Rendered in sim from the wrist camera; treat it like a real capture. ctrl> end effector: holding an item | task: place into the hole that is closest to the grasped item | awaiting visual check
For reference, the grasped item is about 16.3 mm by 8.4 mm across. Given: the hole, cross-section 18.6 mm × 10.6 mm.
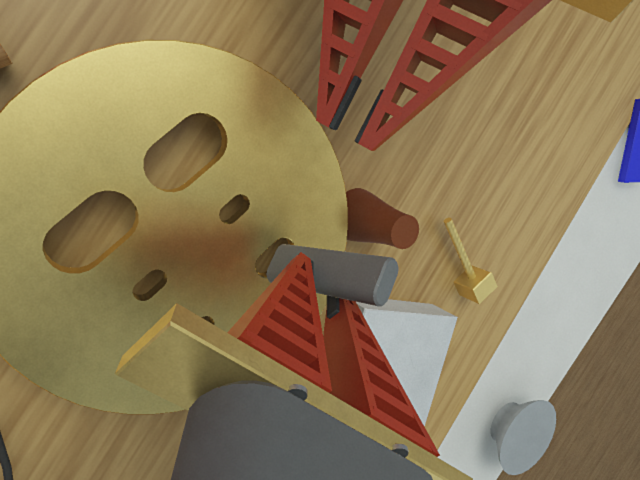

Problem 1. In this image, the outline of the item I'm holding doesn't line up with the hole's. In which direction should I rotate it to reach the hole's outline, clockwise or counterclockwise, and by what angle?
Clockwise, 14°.
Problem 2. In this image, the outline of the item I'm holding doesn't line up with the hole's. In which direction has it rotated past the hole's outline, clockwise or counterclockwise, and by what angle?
Counterclockwise, 14°.
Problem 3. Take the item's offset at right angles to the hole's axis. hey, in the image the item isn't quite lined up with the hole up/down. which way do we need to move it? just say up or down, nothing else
up
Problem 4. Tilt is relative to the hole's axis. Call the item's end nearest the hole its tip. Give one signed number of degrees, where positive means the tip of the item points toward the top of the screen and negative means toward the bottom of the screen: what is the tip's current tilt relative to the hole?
-6
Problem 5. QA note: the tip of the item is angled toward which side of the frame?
Left
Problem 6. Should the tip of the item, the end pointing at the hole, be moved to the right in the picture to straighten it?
Yes
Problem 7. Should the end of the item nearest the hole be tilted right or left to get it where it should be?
right
